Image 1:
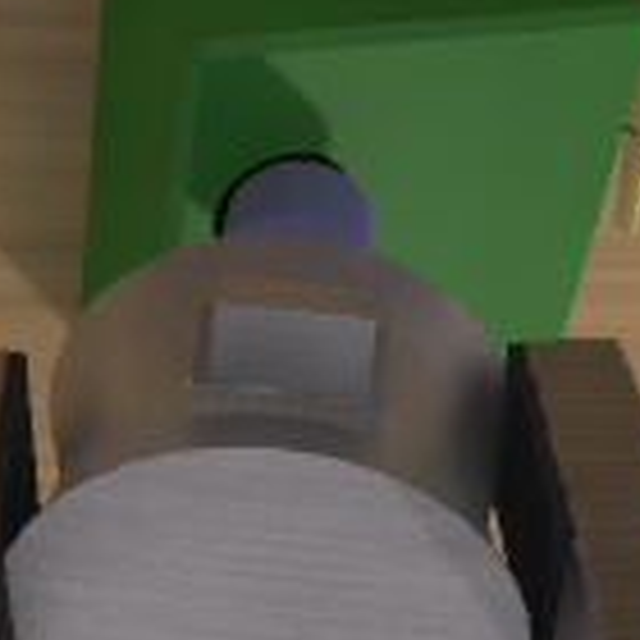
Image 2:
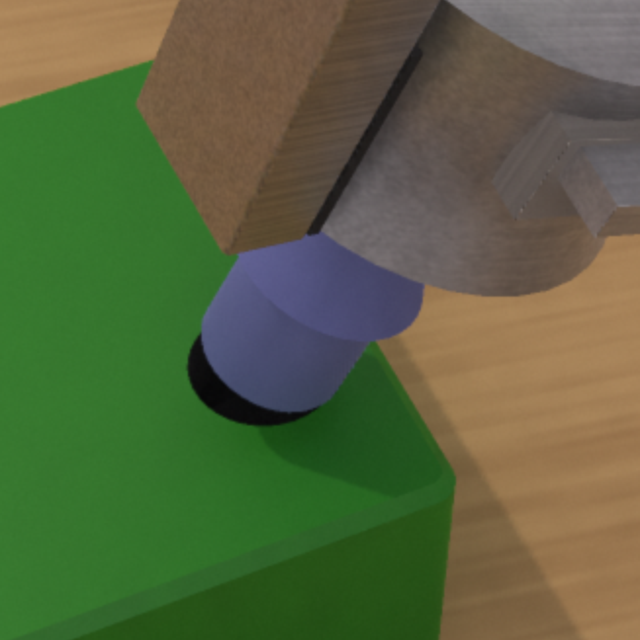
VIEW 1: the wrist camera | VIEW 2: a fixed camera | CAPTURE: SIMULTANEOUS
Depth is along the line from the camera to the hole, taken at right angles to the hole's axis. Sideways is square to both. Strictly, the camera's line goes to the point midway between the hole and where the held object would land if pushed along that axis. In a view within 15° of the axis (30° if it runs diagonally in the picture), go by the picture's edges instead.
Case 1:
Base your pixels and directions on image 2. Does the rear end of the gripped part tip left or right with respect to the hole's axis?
right

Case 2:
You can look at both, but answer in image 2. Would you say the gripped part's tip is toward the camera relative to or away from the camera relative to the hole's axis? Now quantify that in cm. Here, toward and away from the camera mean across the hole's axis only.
toward, 0.21 cm

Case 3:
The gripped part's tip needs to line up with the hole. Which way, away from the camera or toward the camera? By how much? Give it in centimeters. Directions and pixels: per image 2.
away, 0.21 cm

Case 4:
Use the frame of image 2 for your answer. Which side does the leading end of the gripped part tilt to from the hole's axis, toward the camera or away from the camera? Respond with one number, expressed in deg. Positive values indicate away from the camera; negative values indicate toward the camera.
-5

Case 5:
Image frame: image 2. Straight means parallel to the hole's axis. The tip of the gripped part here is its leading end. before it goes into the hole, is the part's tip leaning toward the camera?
yes

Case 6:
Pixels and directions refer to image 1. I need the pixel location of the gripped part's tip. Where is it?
(301, 221)

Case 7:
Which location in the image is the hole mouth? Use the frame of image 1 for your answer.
(283, 211)

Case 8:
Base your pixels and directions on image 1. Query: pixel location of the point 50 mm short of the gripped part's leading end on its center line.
(272, 516)

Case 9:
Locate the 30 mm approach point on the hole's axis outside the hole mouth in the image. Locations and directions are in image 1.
(375, 386)

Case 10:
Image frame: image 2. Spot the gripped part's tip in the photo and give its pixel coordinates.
(268, 355)

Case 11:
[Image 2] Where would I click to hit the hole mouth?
(263, 365)

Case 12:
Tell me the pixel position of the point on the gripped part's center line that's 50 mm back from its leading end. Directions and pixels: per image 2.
(470, 40)

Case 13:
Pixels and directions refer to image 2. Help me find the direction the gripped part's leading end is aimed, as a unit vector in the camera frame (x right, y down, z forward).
[-0.43, 0.60, 0.67]

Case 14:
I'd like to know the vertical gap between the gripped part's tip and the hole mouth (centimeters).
0.47 cm

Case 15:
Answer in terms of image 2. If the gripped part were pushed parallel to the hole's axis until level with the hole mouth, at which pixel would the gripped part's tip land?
(268, 380)

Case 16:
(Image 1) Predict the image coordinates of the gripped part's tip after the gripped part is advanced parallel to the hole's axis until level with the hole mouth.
(288, 197)
